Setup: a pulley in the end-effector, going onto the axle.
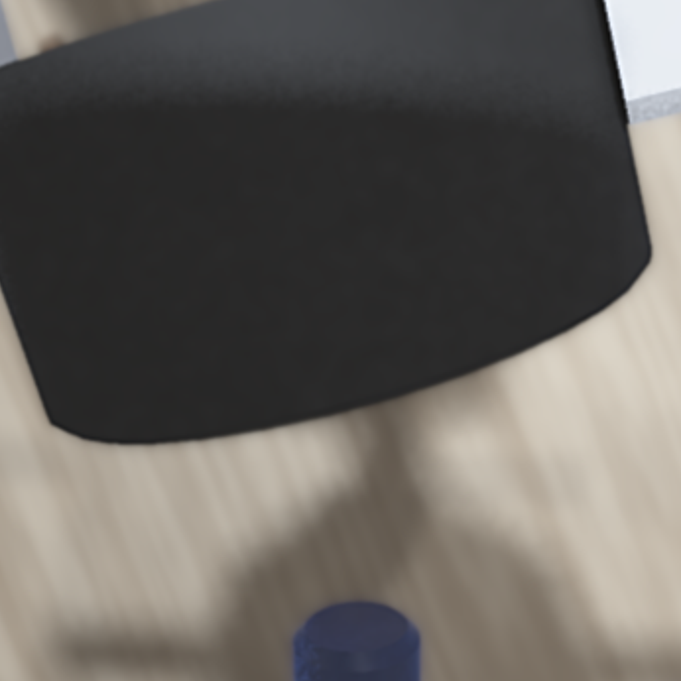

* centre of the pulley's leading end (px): (352, 325)
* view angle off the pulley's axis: 78 deg
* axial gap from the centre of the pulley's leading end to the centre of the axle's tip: 22.5 mm
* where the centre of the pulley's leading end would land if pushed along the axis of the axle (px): (358, 622)
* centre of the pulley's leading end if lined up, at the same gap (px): (349, 326)
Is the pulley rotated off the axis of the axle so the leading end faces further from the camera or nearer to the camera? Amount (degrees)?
0 deg
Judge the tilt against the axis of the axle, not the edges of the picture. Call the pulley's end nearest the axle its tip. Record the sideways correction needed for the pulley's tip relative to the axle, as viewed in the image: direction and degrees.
Left, 14°
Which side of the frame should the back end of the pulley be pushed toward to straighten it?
Right
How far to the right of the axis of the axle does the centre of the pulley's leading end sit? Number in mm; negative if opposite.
0.2
